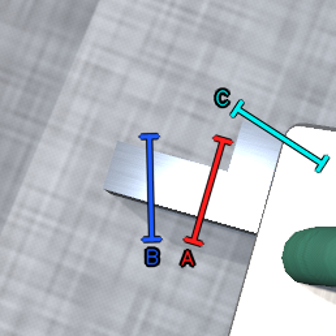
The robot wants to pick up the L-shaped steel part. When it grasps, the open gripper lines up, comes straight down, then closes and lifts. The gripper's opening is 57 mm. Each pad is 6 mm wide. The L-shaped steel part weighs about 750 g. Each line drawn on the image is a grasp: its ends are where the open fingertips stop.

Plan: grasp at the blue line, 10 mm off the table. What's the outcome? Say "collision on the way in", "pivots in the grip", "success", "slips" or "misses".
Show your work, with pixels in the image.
Open fingertips: [149, 136] and [151, 239]
Way in: clear.
The fingers overlap it by 21 mm from their tips.
Width at the pads: 29 mm
Once gripped, the pads press on it about 15° from head-on.
Weight: about 750 g
Center of mass: [207, 181], 32 mm horizontally from the middle of where it's gripped
That's more twist than the pads can resist.
Answer: pivots in the grip
